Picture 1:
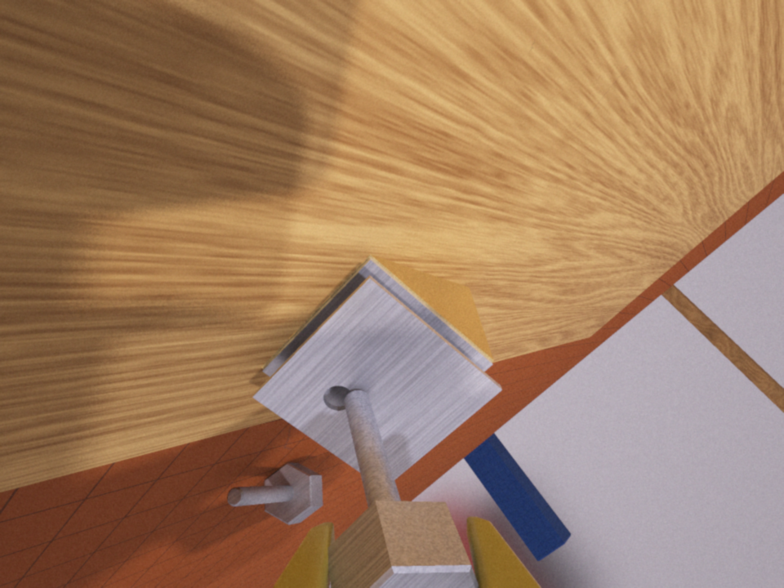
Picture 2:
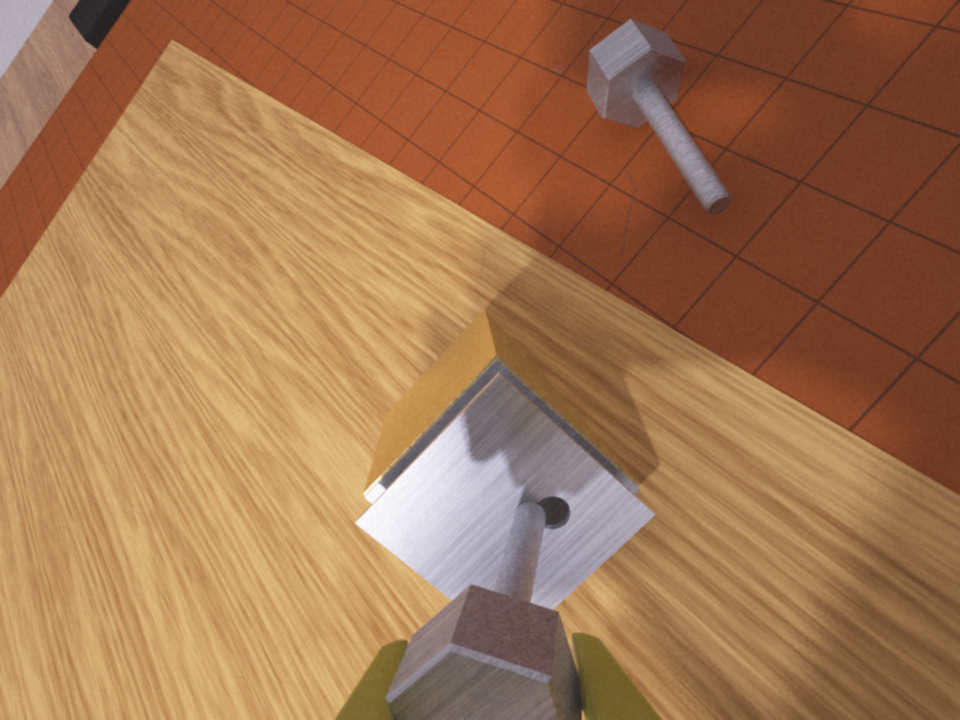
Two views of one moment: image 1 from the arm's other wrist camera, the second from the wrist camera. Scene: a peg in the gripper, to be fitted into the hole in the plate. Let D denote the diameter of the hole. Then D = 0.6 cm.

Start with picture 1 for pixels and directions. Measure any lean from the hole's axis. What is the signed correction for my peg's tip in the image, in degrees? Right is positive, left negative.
11°
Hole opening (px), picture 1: (338, 398)
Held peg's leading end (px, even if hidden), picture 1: (356, 399)
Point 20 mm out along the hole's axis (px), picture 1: (329, 469)
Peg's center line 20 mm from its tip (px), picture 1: (375, 469)
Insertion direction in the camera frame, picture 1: [-0.01, -0.41, 0.91]
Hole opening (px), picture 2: (552, 512)
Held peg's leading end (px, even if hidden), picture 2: (530, 514)
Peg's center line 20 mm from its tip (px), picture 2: (515, 582)
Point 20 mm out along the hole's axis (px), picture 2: (570, 581)
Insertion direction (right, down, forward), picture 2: [0.00, -0.24, 0.97]
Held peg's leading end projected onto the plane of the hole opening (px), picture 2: (530, 513)
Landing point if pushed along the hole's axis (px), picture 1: (356, 397)
